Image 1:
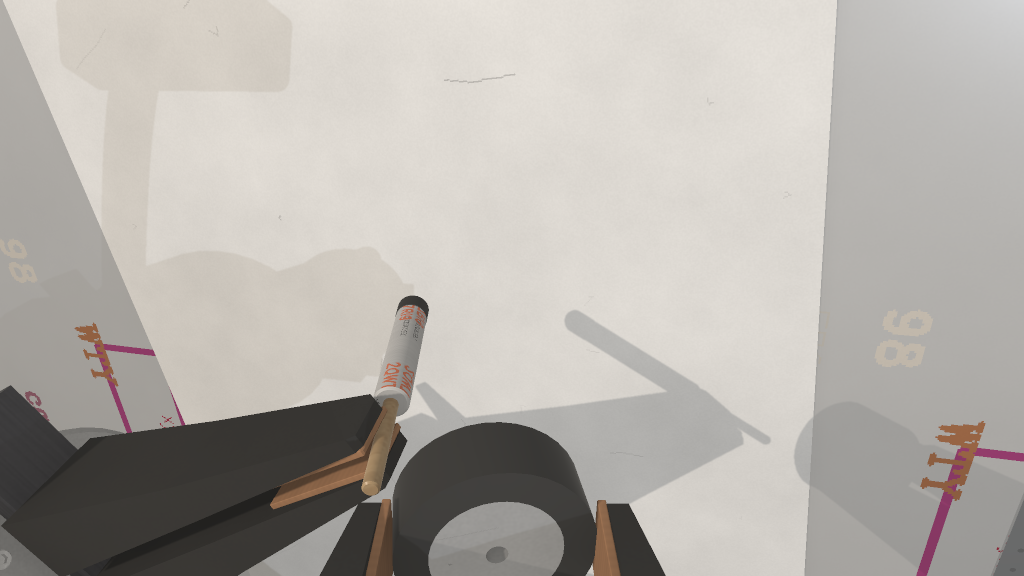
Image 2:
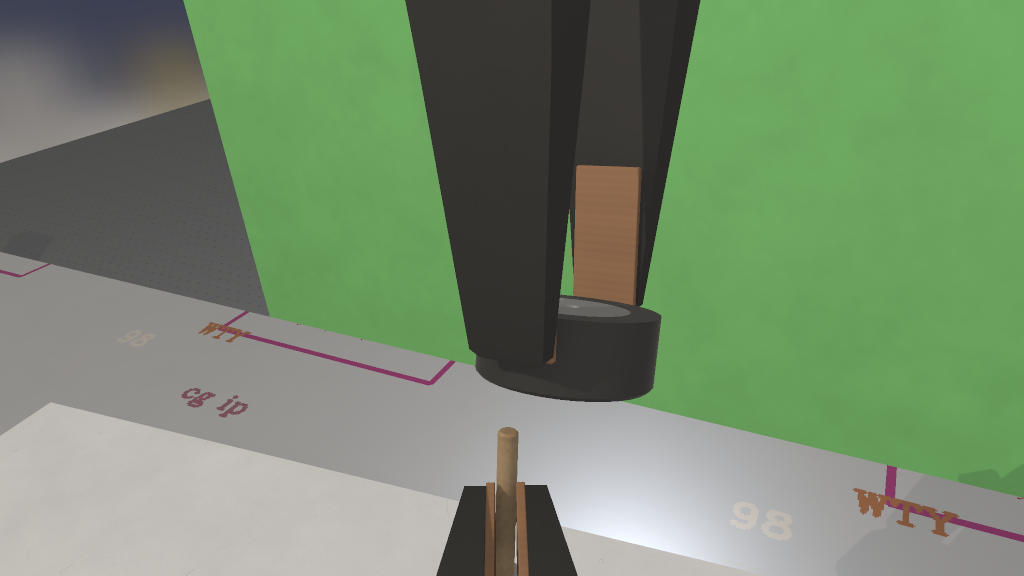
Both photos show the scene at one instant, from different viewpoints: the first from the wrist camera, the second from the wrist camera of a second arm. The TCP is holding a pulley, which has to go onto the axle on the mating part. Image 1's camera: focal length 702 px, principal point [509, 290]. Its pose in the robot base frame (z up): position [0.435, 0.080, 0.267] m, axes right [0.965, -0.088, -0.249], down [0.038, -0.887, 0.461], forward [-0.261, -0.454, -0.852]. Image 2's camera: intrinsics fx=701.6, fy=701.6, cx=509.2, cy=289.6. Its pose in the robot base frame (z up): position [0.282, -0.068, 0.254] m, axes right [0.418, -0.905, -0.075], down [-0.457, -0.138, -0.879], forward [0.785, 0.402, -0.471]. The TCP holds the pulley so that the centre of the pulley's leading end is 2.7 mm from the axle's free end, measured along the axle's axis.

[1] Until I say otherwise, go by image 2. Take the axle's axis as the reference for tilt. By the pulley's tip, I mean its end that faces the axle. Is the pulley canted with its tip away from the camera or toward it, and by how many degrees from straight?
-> Tip toward the camera, 7°
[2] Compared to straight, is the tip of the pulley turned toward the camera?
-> Yes
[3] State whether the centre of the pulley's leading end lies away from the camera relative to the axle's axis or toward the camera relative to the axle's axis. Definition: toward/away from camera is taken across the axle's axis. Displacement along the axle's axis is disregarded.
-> Away
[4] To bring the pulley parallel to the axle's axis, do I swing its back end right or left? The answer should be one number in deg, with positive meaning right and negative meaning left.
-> -3
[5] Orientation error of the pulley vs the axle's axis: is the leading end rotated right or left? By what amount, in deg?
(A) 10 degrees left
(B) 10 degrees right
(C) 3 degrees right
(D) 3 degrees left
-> D
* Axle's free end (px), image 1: [370, 489]
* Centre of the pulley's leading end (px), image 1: [486, 496]
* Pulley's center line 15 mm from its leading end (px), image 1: [496, 553]
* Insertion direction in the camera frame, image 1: [-0.01, -0.44, 0.90]
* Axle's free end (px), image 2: [508, 430]
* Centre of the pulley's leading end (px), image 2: [563, 377]
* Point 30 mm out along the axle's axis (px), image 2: [512, 271]
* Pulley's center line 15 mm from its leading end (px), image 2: [570, 307]
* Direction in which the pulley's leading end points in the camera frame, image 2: [-0.09, 0.99, 0.12]
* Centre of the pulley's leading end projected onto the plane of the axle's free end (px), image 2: [562, 389]
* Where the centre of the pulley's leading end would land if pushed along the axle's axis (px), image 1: [486, 487]
